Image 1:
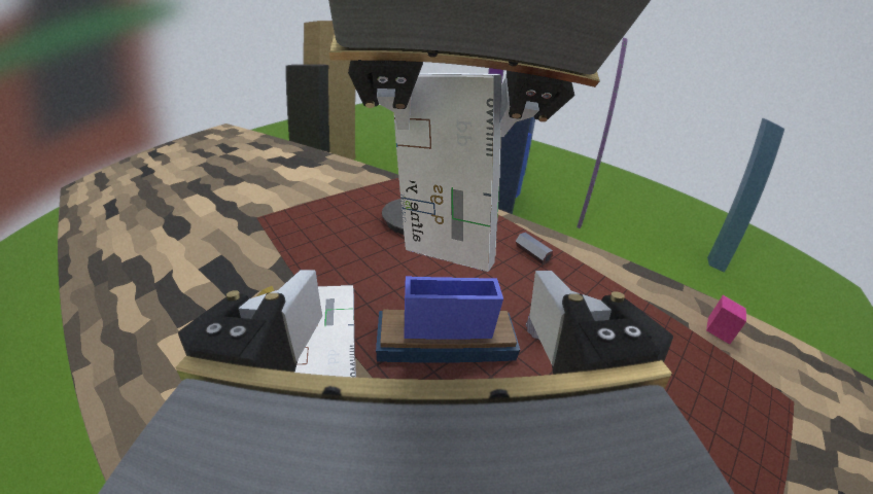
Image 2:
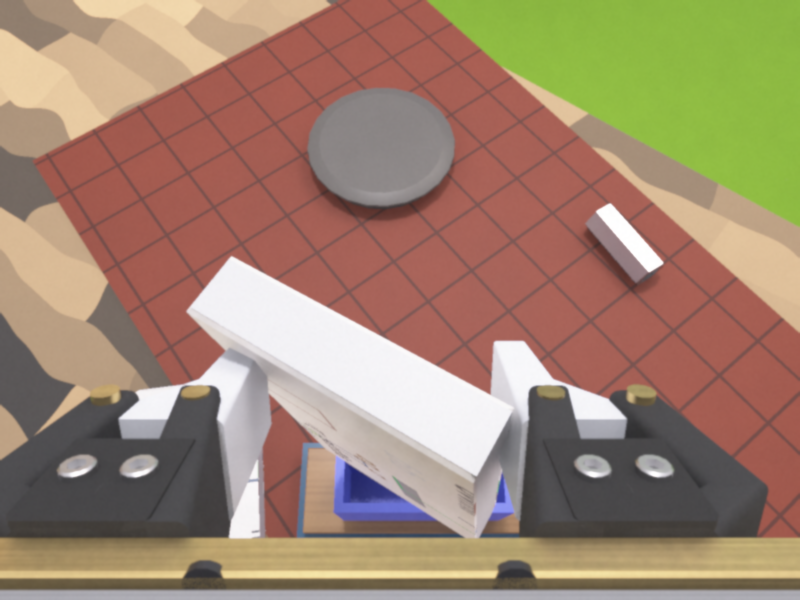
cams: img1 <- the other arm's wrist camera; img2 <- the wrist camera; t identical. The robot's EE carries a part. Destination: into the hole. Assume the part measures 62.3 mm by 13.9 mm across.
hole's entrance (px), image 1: (453, 287)
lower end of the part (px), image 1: (449, 256)
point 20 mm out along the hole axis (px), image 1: (456, 266)
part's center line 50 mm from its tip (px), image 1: (447, 188)
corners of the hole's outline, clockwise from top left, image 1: (410, 279), (493, 281), (497, 295), (410, 294)
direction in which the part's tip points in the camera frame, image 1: [0.04, 0.85, 0.52]
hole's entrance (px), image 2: (424, 481)
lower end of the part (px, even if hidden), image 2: (407, 477)
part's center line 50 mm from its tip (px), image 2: (389, 445)
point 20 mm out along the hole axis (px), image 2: (425, 474)
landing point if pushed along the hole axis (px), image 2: (406, 487)
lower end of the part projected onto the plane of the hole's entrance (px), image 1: (444, 289)

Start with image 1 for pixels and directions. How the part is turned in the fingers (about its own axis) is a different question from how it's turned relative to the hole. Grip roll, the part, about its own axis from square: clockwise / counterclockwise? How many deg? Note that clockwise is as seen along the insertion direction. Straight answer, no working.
clockwise, 32°

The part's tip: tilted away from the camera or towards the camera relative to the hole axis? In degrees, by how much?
towards, 1°

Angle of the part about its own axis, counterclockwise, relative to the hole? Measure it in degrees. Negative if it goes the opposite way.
-32

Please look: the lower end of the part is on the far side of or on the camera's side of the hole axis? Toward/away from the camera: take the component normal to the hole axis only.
camera's side
